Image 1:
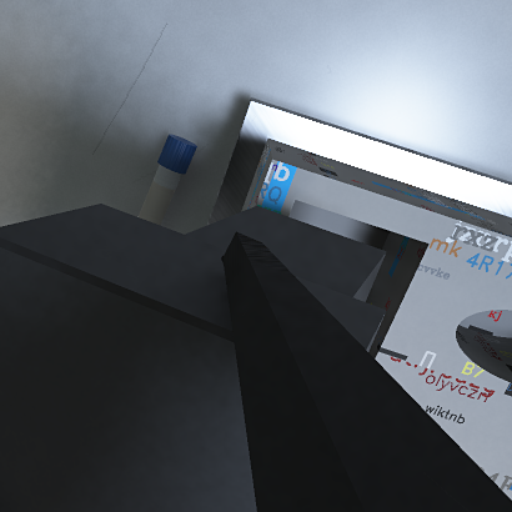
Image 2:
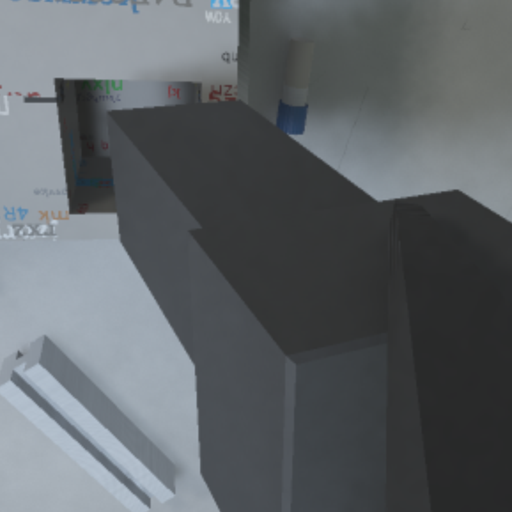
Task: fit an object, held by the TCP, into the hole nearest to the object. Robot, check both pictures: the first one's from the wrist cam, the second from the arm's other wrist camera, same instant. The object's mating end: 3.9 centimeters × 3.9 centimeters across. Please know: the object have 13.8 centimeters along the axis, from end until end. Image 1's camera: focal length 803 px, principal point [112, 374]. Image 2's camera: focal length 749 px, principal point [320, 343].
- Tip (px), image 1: [296, 290]
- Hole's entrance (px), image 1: [334, 285]
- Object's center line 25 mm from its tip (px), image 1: [276, 308]
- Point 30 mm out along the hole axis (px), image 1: [344, 314]
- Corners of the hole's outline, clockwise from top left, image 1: [295, 199], [429, 243], [371, 366], [246, 324]
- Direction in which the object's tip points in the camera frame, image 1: [0.41, -0.28, 0.87]
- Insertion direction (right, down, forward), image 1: [0.16, -0.37, 0.91]
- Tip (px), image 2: [179, 171]
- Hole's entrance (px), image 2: [133, 150]
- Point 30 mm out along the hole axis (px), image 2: [131, 186]
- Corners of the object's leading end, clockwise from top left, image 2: [105, 110], [240, 99], [241, 222], [119, 241]
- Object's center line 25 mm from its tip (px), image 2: [207, 202]
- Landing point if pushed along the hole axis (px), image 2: [177, 149]
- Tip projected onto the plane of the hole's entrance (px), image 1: [293, 273]
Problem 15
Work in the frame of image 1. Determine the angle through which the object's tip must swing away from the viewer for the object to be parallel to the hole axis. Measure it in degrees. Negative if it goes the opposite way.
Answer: -9
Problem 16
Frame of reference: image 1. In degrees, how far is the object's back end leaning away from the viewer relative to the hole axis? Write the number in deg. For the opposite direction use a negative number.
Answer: -9
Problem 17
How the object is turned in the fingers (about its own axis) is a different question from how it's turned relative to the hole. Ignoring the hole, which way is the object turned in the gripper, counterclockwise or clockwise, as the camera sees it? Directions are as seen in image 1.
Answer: It's turned counterclockwise in the gripper.
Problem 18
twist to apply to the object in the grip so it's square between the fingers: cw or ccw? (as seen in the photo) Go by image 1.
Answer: cw
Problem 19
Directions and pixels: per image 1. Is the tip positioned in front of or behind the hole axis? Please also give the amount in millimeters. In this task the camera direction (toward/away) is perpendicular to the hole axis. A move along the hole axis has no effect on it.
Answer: 7.7 mm in front
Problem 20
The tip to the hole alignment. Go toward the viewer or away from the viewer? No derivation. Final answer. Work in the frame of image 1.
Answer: Away
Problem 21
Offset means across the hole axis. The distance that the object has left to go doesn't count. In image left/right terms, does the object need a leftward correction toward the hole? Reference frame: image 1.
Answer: No
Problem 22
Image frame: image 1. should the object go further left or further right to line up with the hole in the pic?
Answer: further right
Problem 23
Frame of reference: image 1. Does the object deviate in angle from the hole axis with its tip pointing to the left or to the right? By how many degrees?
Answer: 13° right
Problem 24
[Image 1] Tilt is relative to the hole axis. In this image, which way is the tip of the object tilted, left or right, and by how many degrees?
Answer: Right, 13 degrees
